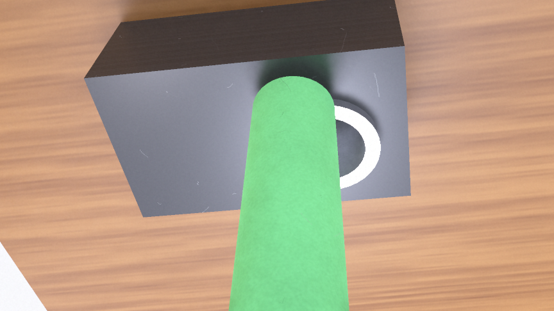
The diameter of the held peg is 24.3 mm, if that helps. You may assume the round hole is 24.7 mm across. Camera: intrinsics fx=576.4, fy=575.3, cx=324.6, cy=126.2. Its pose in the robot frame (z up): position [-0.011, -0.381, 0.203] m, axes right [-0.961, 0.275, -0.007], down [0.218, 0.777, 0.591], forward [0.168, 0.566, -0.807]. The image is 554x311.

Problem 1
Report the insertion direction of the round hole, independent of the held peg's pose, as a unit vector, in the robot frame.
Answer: [0.00, 0.00, -1.00]
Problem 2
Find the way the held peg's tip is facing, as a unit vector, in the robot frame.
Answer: [0.03, -0.04, -1.00]
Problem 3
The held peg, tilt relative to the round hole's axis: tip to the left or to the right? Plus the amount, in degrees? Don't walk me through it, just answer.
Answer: 2.2 degrees left
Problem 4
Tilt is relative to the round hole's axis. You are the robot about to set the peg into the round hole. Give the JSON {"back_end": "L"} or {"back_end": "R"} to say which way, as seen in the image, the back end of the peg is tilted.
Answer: {"back_end": "R"}
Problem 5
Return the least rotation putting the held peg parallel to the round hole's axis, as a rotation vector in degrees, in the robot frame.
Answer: [2, 2, 0]
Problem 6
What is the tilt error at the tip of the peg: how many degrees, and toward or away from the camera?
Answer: 1.7° toward the camera
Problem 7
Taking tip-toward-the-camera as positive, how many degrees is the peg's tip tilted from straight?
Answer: 1.7 degrees
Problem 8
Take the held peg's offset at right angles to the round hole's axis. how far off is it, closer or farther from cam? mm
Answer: closer, 16.2 mm
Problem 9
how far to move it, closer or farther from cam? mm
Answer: farther, 16.2 mm
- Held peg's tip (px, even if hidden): (293, 107)
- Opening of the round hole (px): (326, 149)
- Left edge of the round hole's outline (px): (287, 148)
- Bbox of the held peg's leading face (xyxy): [258, 77, 329, 134]
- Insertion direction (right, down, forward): [0.01, -0.59, 0.81]
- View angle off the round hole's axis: 38.5 degrees
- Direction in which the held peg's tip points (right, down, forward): [-0.03, -0.62, 0.79]
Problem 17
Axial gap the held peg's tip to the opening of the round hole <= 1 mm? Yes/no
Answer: Yes
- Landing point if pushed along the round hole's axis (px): (293, 106)
